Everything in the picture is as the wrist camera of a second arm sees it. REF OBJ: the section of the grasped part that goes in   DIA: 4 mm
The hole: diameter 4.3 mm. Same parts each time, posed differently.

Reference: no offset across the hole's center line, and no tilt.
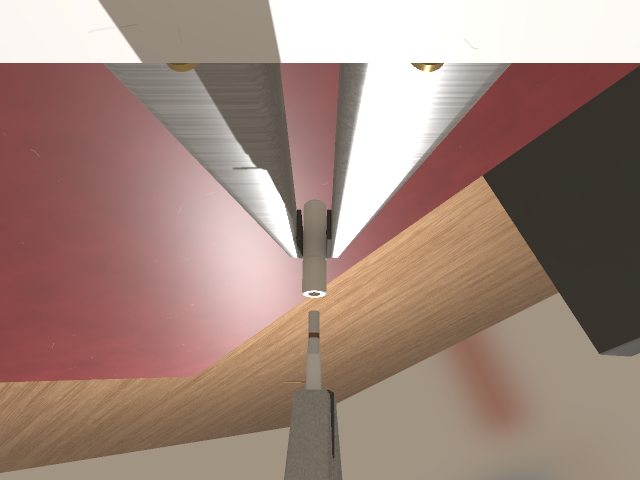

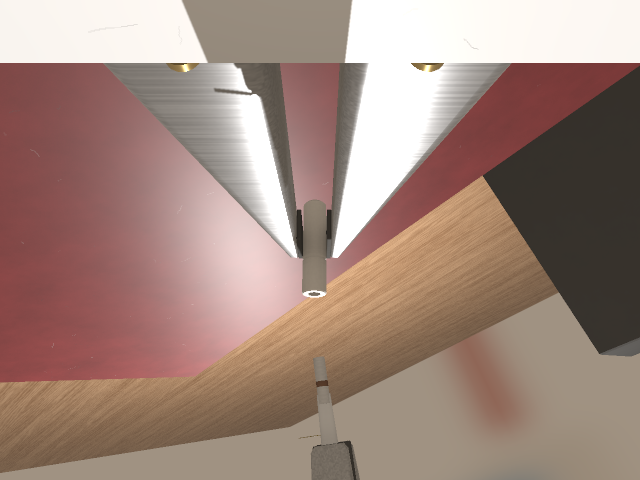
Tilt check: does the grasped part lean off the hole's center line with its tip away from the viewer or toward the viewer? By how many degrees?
toward, 2 degrees
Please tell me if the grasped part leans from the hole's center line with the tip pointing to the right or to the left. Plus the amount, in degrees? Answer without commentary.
left, 8 degrees
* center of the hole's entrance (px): (314, 294)
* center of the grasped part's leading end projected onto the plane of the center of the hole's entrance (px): (318, 294)
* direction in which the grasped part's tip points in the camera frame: [-0.13, -0.91, 0.39]
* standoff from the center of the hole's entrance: 22.9 mm

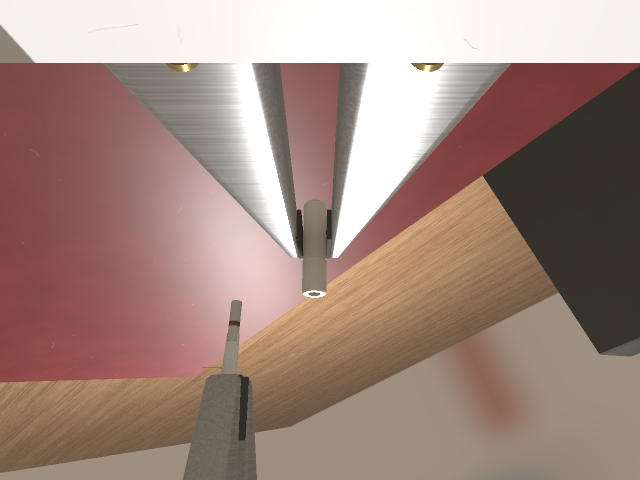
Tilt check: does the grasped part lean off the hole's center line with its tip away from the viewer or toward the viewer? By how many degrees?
away, 2 degrees
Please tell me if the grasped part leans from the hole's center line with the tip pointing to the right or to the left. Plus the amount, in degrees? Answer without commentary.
right, 1 degree
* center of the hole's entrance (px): (314, 294)
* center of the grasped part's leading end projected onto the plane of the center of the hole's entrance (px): (237, 297)
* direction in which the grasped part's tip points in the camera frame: [0.01, -0.89, 0.46]
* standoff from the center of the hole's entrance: 1.7 mm

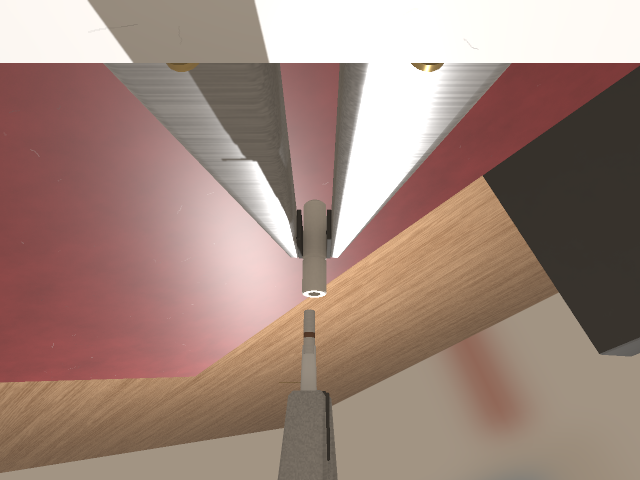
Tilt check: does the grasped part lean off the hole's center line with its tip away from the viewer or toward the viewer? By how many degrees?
0 degrees
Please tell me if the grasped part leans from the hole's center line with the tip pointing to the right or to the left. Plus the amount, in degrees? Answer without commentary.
0 degrees
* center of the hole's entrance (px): (314, 294)
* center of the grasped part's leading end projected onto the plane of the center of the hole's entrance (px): (309, 291)
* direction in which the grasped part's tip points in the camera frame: [0.00, -0.91, 0.42]
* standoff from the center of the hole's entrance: 7.3 mm

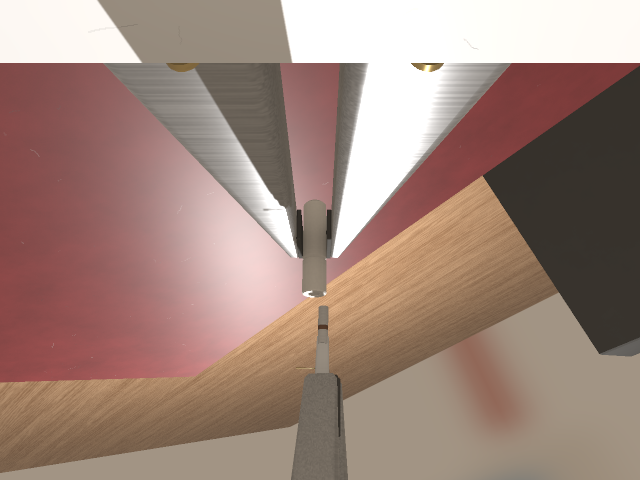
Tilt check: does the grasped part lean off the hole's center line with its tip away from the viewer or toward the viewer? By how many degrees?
away, 4 degrees
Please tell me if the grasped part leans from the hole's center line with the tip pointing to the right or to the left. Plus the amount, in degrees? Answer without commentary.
right, 1 degree
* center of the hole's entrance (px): (314, 294)
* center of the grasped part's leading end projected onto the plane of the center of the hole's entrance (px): (323, 306)
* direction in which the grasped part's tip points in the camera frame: [0.03, -0.87, 0.49]
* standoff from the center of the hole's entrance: 0.3 mm

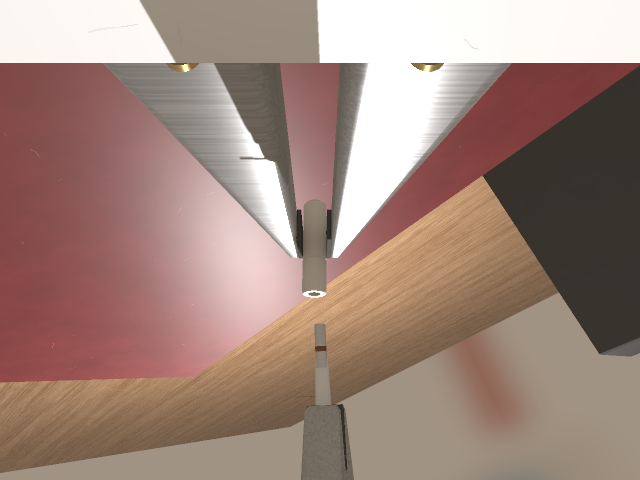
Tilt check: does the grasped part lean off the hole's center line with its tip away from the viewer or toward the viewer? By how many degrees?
toward, 5 degrees
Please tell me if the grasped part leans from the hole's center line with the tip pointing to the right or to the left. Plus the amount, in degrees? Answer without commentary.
left, 3 degrees
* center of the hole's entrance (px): (314, 294)
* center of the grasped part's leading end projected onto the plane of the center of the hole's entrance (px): (319, 294)
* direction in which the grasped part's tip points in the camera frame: [-0.04, -0.94, 0.34]
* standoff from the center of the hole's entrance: 11.0 mm

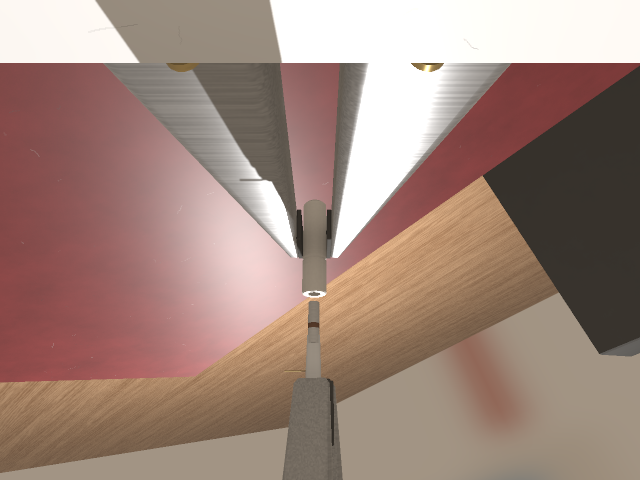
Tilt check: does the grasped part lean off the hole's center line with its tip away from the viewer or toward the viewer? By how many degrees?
0 degrees
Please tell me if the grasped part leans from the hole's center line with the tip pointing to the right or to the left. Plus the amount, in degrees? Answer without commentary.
0 degrees
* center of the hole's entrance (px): (314, 294)
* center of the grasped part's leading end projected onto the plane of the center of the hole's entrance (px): (313, 294)
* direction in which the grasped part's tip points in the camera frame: [0.00, -0.91, 0.42]
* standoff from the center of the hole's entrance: 3.1 mm

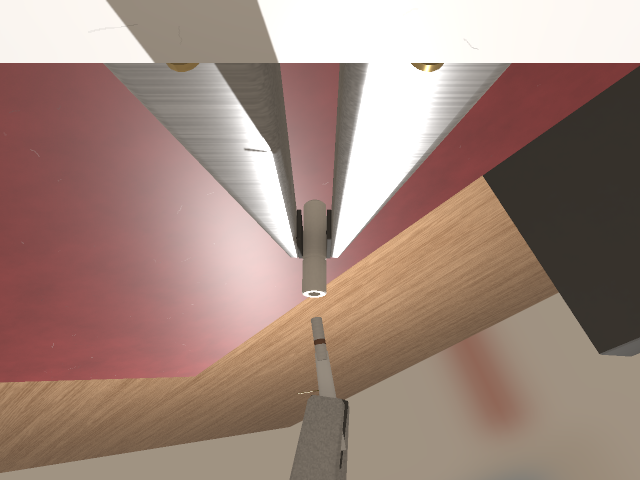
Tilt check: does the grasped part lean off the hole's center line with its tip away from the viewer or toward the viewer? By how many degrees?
away, 2 degrees
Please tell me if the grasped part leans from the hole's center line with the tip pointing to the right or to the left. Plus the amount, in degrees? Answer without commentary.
left, 8 degrees
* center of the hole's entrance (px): (314, 294)
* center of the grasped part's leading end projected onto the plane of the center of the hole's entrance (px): (316, 293)
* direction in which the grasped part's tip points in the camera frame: [-0.15, -0.88, 0.45]
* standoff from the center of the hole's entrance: 9.4 mm
